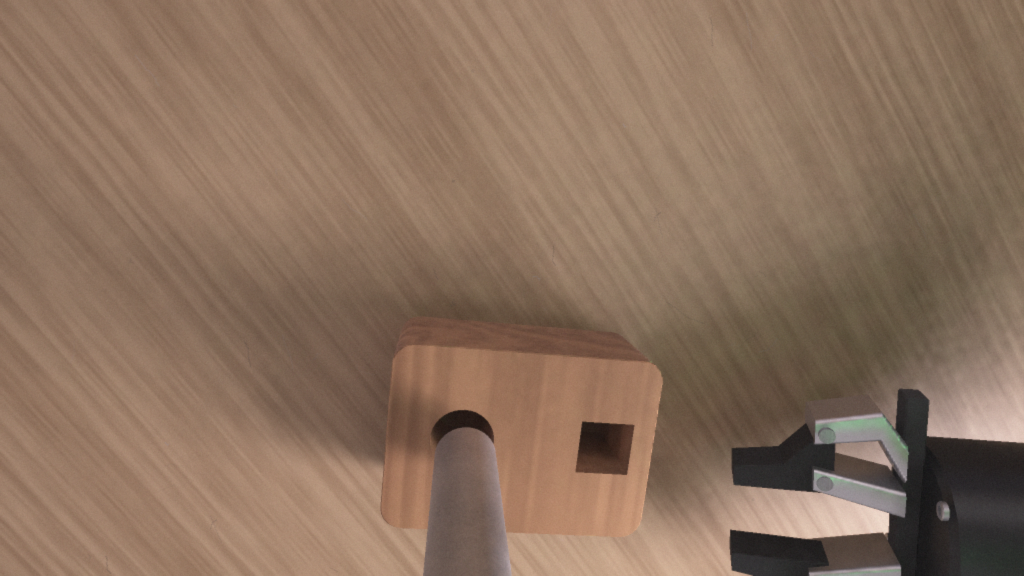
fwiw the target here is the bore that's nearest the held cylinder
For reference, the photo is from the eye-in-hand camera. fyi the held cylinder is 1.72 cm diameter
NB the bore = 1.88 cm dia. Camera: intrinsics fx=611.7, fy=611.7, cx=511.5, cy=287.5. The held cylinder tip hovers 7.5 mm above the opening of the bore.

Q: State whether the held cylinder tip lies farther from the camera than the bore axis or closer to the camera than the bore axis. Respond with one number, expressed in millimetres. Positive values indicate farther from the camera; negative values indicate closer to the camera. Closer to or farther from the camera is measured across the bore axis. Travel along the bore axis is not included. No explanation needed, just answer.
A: 1.6
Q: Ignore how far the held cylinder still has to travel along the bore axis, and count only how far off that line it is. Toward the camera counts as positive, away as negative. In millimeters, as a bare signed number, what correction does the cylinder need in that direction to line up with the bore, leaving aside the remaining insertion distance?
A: 1.6
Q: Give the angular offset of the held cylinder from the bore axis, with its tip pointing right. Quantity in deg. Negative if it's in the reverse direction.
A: 1
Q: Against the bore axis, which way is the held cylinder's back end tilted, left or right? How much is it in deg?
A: 1° left
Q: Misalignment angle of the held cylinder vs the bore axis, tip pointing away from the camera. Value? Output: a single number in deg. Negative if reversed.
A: 1
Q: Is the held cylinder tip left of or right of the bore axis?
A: right
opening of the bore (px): (462, 440)
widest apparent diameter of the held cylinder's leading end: 61 px
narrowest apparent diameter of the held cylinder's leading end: 57 px
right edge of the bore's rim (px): (493, 437)
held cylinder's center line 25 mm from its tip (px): (466, 501)
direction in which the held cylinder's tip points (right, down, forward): [-0.08, -0.16, 0.98]
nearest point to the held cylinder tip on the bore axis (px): (462, 451)
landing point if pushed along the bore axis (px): (464, 445)
